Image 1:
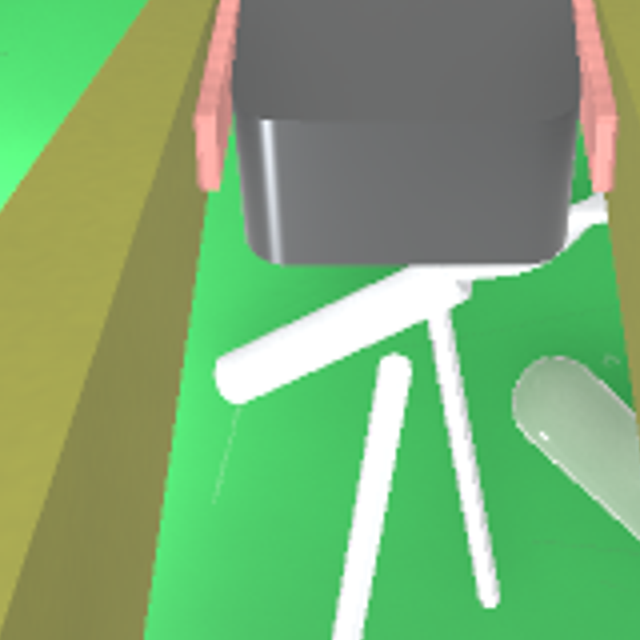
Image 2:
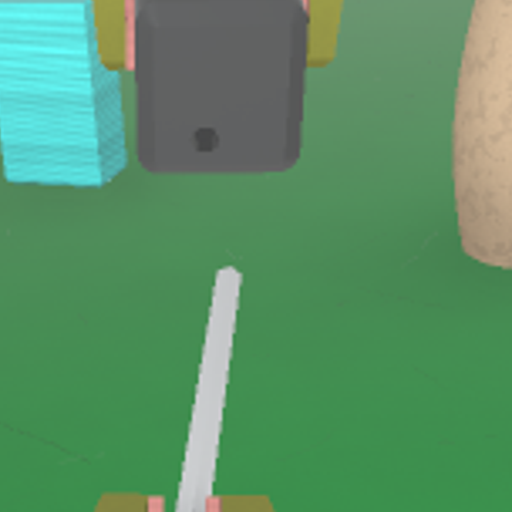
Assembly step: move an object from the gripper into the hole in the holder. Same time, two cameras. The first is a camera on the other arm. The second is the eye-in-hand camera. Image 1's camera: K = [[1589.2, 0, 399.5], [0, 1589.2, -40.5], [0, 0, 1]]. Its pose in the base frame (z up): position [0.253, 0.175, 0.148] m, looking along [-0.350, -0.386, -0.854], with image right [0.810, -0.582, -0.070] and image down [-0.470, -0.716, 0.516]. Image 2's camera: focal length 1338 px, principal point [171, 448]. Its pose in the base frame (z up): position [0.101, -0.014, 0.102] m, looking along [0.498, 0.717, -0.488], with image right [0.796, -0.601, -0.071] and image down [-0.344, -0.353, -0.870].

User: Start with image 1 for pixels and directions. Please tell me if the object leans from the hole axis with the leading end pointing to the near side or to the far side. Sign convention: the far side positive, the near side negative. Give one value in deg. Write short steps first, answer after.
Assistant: Leading end at [395, 364]
30 mm back along its center line: [358, 570]
If it were straight, that would be at [397, 541]
The difference has a component of 30.5 px to the near side
At about 9.27 px/mm, that's 30.5 / 9.27 = 3.3 mm
Its rear end leans asin(3.3 / 30) = 6° that way, so its leading end points to the far side
=> +6
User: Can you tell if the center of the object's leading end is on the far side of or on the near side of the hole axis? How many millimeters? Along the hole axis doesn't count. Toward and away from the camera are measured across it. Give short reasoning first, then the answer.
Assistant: Image 1: leading end at [395, 364], hole at [380, 100]
Image 2: leading end at [228, 278], hole at [205, 140]
Let g be the gap along the axis, d the offset away from image 1's camera, and s the offset to the right in image 1
s ≈ 1.0 mm
In image 1 it looks 23.5 mm out along the axis: 0.7 g - 0.71 d = 23.5
In image 2 it looks 15.1 mm out along the axis: 0.43 g + 0.9 d + 0.11 s = 15.1
Solving: g = 34.0 mm, d = 0.4 mm
=> far side, 0.4 mm
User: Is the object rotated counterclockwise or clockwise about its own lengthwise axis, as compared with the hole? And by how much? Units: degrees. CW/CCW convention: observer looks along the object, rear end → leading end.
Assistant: Hard to tell from this view: somewhere between 2 degrees counterclockwise and 35 degrees counterclockwise. I'd look again from closer, or from another side.
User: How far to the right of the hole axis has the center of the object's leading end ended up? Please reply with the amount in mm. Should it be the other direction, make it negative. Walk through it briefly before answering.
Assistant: Leading end at [395, 364], hole at [380, 100]
Gap along the axis ≈ 33.9 mm
Pushed straight in, it lands at [394, 96]
Its miss has a component of 13.7 px right
Scale that way ≈ 13.26 px/mm
Offset = 13.7 / 13.26 = 1.0 mm
=> +1.0
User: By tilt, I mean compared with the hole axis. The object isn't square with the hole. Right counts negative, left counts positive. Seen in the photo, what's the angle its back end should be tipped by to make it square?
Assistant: -7°
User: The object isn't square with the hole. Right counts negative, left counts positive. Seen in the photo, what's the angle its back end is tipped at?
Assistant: 7°
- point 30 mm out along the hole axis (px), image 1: [384, 342]
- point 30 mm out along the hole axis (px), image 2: [217, 257]
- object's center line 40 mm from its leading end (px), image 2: [198, 473]
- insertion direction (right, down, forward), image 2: [-0.03, -0.62, 0.78]
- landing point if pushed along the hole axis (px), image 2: [213, 143]
